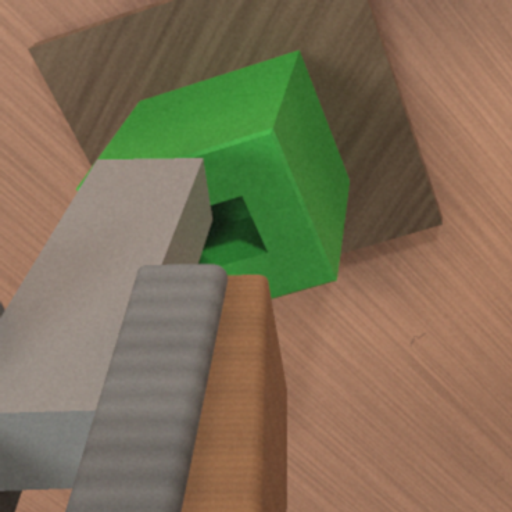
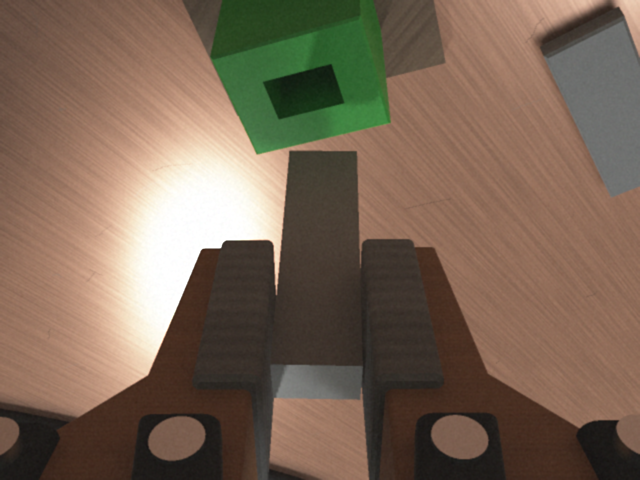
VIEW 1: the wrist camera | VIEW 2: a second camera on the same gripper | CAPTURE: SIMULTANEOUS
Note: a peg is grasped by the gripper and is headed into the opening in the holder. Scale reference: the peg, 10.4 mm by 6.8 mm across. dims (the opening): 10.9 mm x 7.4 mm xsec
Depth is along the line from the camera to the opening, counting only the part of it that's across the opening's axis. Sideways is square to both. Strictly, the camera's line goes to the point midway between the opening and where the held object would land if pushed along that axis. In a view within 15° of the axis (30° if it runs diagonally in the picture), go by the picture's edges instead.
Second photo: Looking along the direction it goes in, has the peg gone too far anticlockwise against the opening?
No
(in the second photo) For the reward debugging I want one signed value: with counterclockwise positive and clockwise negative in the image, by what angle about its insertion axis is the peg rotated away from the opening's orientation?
-17°
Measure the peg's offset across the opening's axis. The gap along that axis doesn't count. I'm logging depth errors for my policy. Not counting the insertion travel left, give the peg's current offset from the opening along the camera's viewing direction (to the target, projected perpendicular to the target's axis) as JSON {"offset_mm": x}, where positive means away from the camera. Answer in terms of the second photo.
{"offset_mm": 9.0}
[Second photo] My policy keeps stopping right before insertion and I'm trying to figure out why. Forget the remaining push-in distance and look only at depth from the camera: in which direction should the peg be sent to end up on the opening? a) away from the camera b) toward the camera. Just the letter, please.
b
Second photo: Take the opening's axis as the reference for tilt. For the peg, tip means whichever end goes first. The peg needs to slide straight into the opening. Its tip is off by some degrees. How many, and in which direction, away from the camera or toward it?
2 degrees, away from the camera.
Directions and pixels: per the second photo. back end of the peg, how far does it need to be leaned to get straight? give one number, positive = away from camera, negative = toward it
+2°
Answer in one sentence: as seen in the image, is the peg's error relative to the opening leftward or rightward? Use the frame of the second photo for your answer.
Its error is rightward.
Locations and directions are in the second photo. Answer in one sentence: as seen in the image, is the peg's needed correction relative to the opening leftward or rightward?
Its needed correction is leftward.
